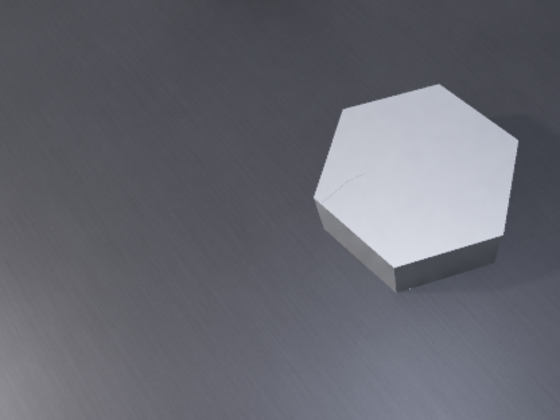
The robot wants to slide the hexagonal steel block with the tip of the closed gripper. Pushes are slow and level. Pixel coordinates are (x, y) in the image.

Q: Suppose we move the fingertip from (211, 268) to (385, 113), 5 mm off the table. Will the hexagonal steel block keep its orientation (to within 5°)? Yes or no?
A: No
